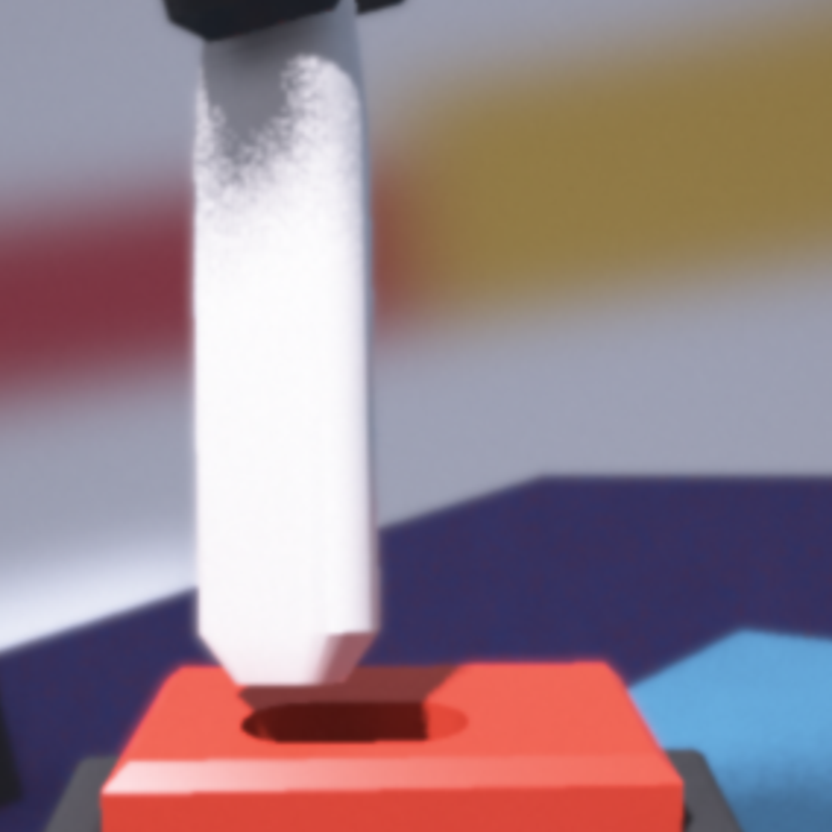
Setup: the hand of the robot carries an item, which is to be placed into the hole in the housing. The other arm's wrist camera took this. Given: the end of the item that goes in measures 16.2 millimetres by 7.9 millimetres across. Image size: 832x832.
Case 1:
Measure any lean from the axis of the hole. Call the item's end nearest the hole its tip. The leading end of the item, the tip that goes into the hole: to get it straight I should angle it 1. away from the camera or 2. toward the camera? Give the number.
1
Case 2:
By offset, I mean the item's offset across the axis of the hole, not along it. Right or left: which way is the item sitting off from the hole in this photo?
left
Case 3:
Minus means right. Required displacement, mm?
-5.3 mm
